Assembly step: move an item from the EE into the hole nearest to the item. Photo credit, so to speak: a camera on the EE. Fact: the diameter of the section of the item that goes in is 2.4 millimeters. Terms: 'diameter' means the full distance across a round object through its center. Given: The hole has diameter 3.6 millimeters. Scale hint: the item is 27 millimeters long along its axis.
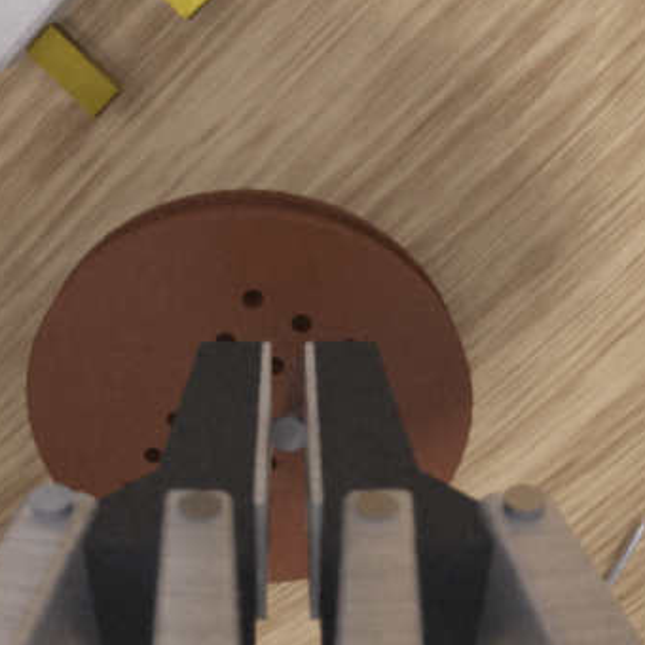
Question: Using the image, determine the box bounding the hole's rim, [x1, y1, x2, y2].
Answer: [291, 314, 312, 333]
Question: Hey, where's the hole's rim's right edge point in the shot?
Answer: [312, 323]
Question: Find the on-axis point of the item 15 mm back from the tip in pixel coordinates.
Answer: [294, 396]
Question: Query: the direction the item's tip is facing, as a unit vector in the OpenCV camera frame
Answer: [0.08, -0.15, 0.98]
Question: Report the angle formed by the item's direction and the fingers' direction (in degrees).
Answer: 7
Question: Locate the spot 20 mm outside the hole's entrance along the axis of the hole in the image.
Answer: [303, 384]
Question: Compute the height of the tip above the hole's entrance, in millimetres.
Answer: 6.8
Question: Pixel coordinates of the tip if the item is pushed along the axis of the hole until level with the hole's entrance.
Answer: [300, 336]
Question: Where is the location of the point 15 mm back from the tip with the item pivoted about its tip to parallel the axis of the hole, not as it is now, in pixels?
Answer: [302, 403]
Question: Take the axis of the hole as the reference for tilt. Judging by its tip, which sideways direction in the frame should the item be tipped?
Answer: Left
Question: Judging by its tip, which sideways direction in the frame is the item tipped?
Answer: Right
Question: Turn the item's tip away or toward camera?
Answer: toward
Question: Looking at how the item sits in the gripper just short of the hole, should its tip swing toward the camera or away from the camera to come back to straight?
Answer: Its tip should swing 5° toward the camera.
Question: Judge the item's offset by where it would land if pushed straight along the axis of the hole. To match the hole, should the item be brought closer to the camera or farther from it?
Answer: Closer
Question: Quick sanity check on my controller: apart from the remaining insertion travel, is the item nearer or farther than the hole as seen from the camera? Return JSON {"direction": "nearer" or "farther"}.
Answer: {"direction": "farther"}
